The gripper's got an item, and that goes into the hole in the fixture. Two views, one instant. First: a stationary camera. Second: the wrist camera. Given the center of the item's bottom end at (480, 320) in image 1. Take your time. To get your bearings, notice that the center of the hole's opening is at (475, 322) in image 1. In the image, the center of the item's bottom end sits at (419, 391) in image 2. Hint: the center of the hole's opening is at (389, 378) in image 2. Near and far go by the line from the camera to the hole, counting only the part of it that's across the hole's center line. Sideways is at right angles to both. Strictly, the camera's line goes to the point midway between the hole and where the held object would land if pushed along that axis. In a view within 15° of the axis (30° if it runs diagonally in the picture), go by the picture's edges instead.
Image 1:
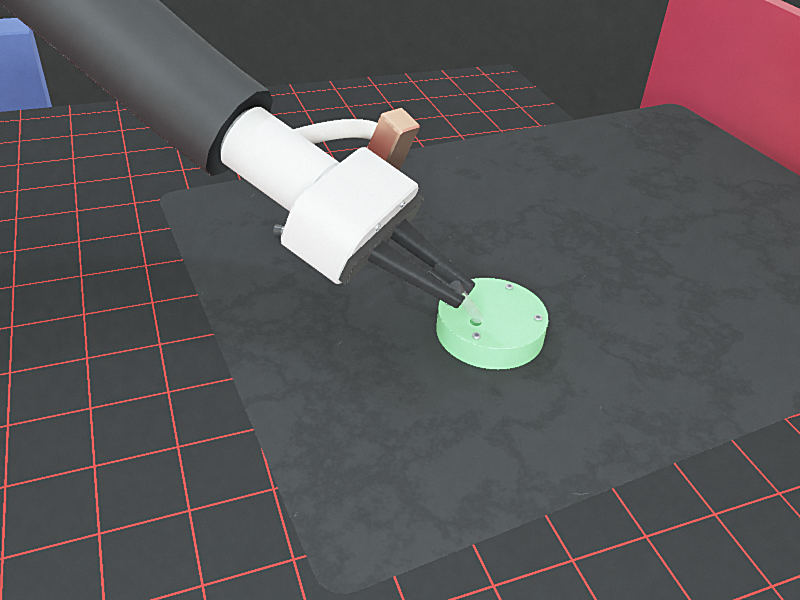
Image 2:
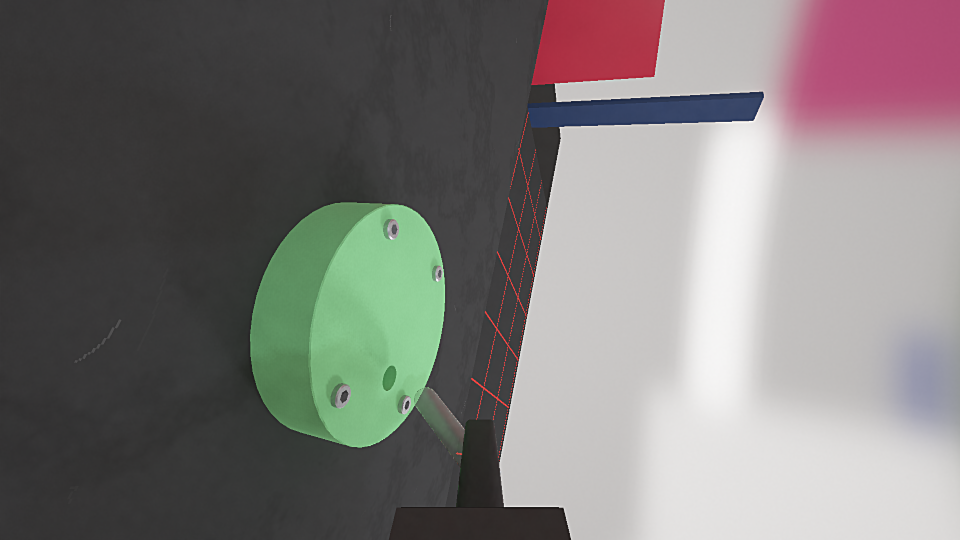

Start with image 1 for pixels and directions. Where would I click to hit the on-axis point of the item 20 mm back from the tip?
(467, 303)
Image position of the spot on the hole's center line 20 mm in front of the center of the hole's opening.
(479, 300)
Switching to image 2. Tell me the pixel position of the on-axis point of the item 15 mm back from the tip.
(443, 422)
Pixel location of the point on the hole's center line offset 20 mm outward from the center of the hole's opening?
(442, 388)
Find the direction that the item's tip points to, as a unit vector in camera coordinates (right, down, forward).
[-0.62, -0.50, 0.61]
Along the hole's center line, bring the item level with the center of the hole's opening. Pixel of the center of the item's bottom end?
(398, 387)
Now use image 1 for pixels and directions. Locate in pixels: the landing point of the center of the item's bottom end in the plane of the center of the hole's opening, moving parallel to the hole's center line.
(478, 329)
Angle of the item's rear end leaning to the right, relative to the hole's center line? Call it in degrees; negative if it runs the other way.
-33
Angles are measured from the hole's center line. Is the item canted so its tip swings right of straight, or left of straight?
Right
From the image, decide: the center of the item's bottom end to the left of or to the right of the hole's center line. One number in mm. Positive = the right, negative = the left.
+3.0
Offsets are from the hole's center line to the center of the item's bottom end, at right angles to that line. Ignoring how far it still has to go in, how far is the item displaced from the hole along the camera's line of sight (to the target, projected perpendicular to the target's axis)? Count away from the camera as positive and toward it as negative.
-8.0 mm
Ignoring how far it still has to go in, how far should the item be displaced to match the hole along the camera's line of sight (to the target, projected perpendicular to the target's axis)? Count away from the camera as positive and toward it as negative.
+8.0 mm
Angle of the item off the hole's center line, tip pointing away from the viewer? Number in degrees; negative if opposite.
+11
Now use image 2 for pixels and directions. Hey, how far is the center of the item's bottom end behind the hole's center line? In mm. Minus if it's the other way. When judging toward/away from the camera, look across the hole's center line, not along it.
+8.2
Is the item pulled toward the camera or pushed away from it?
pushed
